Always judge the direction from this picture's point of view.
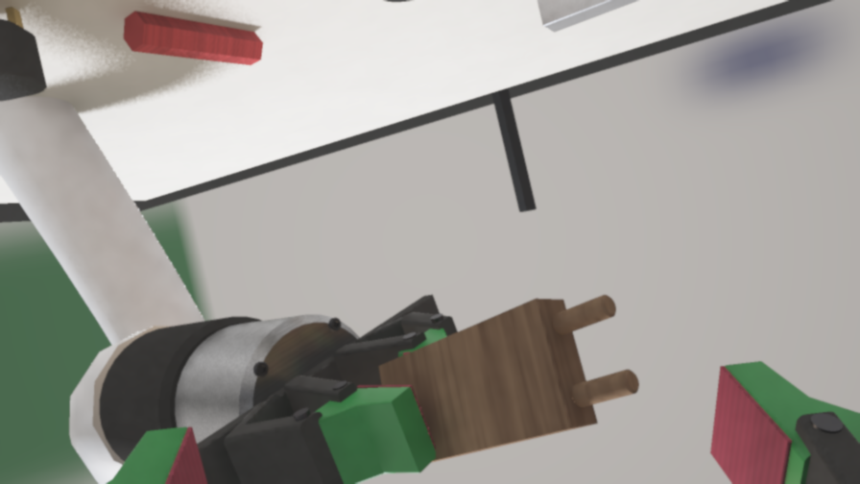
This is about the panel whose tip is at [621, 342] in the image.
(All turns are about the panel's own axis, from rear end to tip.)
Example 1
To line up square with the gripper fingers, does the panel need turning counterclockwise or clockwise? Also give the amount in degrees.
Counterclockwise, 26°
